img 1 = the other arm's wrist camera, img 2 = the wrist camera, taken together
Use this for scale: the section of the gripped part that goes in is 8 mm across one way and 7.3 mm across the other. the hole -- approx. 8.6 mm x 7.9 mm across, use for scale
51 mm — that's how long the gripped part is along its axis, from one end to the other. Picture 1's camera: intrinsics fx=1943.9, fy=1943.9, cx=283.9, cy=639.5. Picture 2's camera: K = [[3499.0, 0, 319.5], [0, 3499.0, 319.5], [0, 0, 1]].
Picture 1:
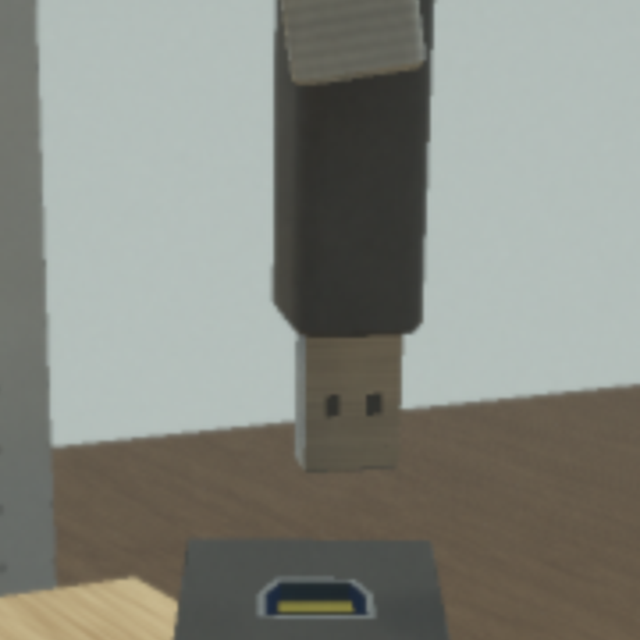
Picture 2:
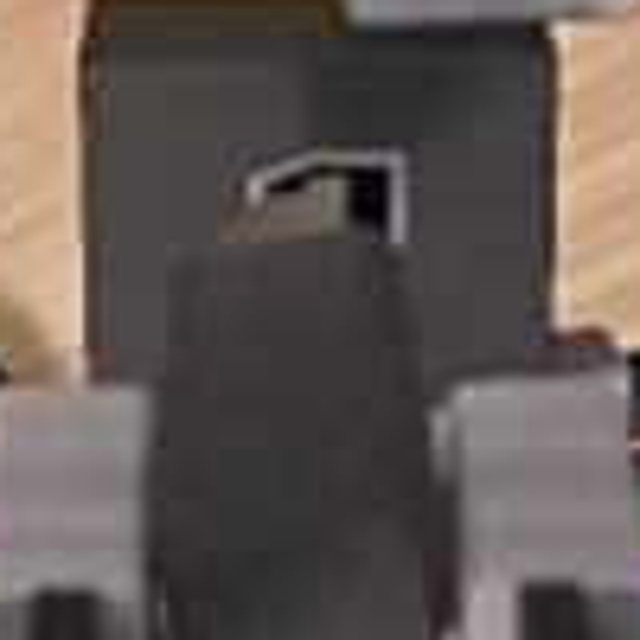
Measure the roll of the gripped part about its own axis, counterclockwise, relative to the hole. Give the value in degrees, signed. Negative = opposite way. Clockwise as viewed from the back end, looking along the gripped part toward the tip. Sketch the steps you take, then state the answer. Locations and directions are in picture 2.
Across its tip, its midline runs from (229, 271) to (353, 247)
Matched to the hole, that would run from (227, 259) to (354, 258)
So it's rolled about 11° counterclockwise
=> 11

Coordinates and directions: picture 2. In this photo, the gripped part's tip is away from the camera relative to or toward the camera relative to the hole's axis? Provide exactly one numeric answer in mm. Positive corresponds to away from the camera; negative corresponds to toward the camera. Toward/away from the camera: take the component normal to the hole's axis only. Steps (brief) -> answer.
Picture 2: tip at (291, 259), hole at (327, 231)
Picture 1: tip at (342, 458), hole at (315, 598)
Let g be the gap along the axis, d the offset away from picture 2's camera, and s the offset to the right in picture 2
s ≈ -2.2 mm
In picture 2 it looks 1.4 mm out along the axis: 0.3 g + 0.95 d + 0.02 s = 1.4
In picture 1 it looks 11.9 mm out along the axis: 0.93 g - 0.03 d - 0.37 s = 11.9
Solving: g = 11.8 mm, d = -2.2 mm
=> -2.2
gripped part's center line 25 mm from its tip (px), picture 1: (349, 158)
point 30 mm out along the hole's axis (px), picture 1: (321, 249)
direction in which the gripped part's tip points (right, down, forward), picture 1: [-0.01, 0.92, 0.39]
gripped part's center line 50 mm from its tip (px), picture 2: (306, 610)
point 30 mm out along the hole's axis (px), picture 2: (340, 403)
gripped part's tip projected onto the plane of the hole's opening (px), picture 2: (288, 199)
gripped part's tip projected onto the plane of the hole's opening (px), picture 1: (339, 588)
